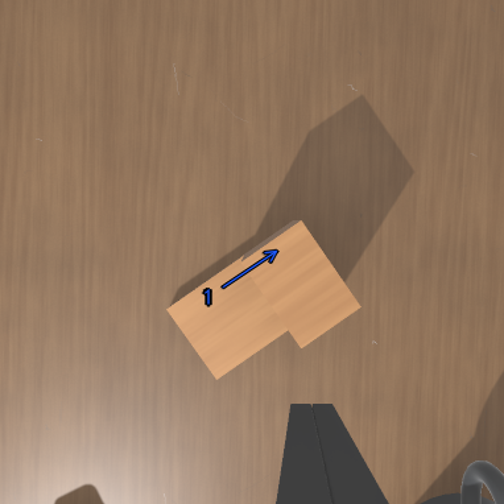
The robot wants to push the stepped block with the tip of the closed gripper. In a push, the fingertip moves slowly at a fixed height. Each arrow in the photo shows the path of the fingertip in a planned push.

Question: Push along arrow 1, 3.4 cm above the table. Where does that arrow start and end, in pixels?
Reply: From (223, 287) to (276, 251)

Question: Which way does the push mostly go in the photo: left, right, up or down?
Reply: right

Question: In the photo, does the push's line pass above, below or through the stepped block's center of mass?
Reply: Above it

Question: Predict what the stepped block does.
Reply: It slides, and turns clockwise by about 25° (seen from above).
